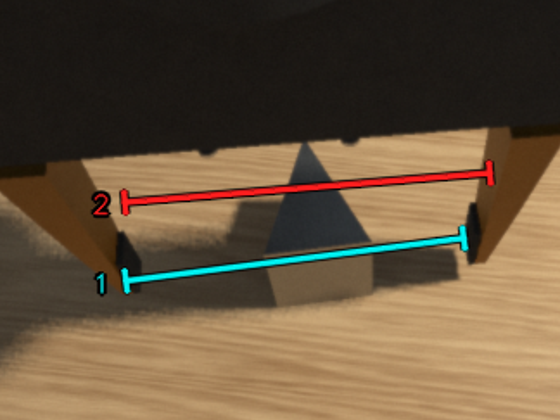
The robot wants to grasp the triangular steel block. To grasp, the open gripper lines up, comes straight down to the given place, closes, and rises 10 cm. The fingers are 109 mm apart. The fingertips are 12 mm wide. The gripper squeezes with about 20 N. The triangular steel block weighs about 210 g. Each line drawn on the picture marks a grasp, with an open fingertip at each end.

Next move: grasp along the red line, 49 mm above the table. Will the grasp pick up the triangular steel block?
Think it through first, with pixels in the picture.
Open fingertips: (124, 202) and (489, 173)
Way in: clear.
Between the pads: nothing. They close 10 mm short of it.
Answer: No
